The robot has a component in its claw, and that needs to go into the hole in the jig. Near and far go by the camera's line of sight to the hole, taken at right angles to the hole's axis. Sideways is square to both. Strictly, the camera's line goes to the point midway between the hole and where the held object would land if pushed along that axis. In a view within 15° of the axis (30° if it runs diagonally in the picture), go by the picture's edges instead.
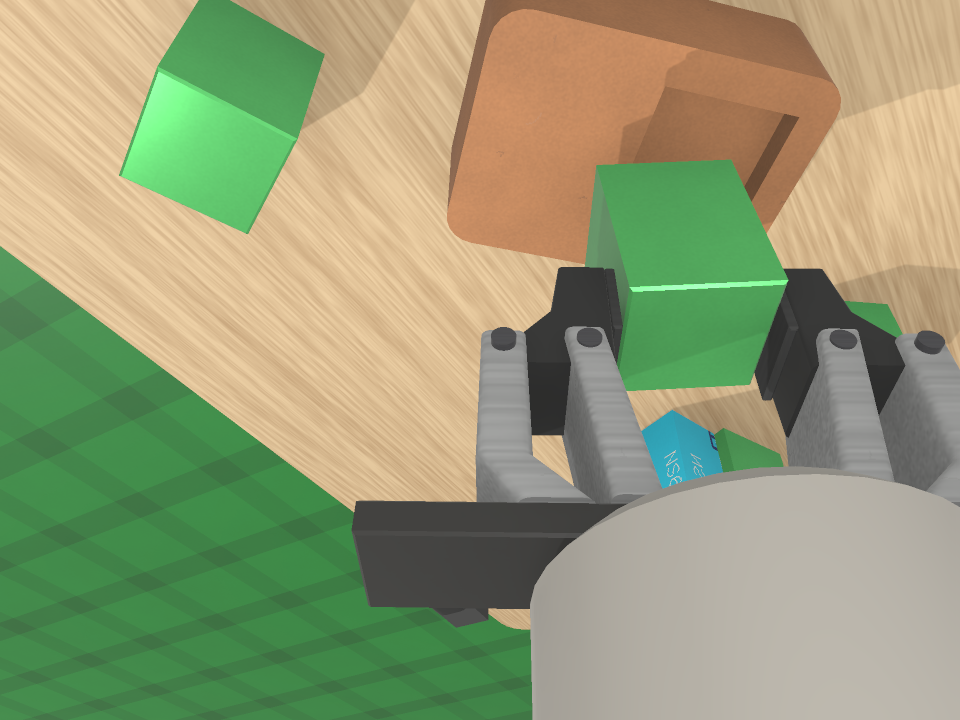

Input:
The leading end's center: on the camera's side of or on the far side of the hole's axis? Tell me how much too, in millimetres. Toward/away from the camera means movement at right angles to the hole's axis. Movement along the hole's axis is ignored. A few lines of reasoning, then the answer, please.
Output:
Leading end at (653,215), hole at (702,163)
Gap along the axis ≈ 7.7 mm
Pushed straight in, it lands at (648,196)
Its miss has a component of 14.4 px away from the camera
Scale that way ≈ 3.55 px/mm
Offset = 14.4 / 3.55 = 4.1 mm
So: 4.1 mm to the far side
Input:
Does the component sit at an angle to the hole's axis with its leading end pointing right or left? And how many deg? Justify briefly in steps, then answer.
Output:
Leading end at (653,215)
30 mm back along its center line: (683,305)
If it were straight, that would be at (673,303)
The difference has a component of 8.2 px right
At about 5.06 px/mm, that's 8.2 / 5.06 = 1.6 mm
Its tail end leans asin(1.6 / 30) = 3° that way, so its leading end points left
So: 3° left
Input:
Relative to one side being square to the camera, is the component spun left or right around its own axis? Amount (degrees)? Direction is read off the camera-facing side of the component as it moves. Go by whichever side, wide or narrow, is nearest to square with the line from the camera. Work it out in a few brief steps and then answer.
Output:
Across its leading end, its midline runs from (592,218) to (713,213)
Square to the camera, that would run from (594,236) to (713,193)
So it's rolled about 23° right
So: 23° right
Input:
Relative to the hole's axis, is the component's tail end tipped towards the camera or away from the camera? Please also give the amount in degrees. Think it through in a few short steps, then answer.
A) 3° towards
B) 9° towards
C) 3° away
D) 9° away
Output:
If it were straight, the component would be seen about 37° from end-on
It's seen about 40° from end-on
Its tail end leans 40 - 37 = 3° away from the camera, so its leading end points towards the camera
So: C
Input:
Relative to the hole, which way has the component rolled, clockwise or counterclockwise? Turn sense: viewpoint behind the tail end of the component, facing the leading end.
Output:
counterclockwise
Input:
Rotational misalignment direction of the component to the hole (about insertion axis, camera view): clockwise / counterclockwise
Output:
counterclockwise
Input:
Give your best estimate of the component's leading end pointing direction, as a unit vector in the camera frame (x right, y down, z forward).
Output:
[-0.06, -0.74, 0.67]
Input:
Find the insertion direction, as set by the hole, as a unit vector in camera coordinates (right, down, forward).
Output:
[0.01, -0.72, 0.69]
